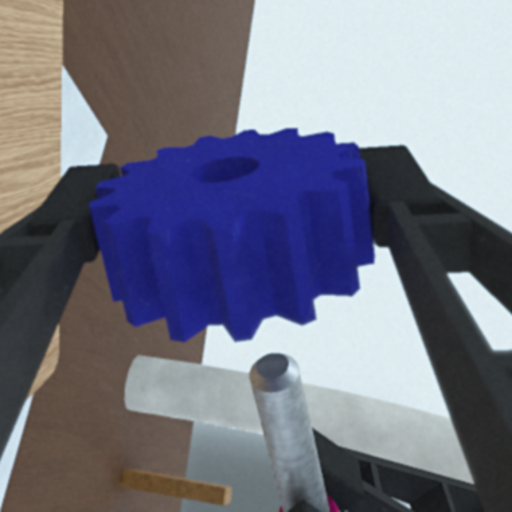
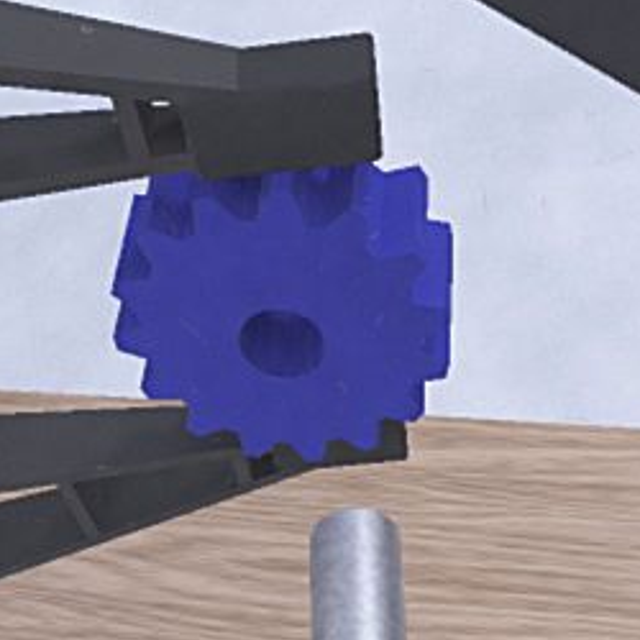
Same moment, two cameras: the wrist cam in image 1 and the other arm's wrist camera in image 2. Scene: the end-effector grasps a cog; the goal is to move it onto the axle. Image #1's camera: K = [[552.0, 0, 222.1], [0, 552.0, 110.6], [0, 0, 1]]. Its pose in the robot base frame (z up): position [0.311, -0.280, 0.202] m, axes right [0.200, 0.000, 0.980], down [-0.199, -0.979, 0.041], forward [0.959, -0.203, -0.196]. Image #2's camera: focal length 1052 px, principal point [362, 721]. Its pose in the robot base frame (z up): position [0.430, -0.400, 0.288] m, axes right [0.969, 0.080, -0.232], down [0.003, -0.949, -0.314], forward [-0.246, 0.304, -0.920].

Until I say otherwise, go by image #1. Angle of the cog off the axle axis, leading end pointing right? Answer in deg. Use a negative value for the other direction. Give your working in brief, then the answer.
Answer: Leading end at [241, 258]
10 mm back along its center line: [230, 198]
If it were straight, that would be at [227, 201]
The difference has a component of 3.2 px right
At about 6.63 px/mm, that's 3.2 / 6.63 = 0.5 mm
Its back end leans asin(0.5 / 10) = 3° that way, so its leading end points left
Answer: -3
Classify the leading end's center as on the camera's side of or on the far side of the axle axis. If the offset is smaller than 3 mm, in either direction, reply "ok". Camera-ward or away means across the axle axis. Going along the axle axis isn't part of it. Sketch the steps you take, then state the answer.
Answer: Image #1: leading end at [241, 258], axle at [272, 365]
Image #2: leading end at [281, 344], axle at [354, 527]
Let g be the gap along the axis, d the offset away from image #1's camera, and s the offset to the right in image #1
s ≈ -1.0 mm
In image #1 it looks 15.7 mm out along the axis: 0.73 g + 0.69 d = 15.7
In image #2 it looks -7.8 mm across the axis (right is positive): 1.0 d + 0.07 s = -7.8
Solving: g = 28.8 mm, d = -7.7 mm
Answer: camera's side
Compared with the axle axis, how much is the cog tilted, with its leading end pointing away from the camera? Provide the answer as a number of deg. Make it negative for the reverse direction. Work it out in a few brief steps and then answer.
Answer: If it were straight, the cog would be seen about 57° from end-on
It's seen about 62° from end-on
Its back end leans 62 - 57 = 5° away from the camera, so its leading end points towards the camera
Answer: -5
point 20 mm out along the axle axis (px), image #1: [251, 275]
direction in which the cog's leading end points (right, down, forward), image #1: [0.17, 0.96, 0.23]
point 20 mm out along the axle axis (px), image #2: [349, 392]
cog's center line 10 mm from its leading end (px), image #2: [289, 286]
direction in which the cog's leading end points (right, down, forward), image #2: [-0.06, 0.88, -0.46]
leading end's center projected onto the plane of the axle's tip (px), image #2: [280, 533]
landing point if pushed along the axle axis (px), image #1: [274, 399]
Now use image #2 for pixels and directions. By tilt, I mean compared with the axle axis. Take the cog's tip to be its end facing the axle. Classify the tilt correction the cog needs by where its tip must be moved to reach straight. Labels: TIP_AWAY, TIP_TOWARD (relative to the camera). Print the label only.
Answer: TIP_TOWARD
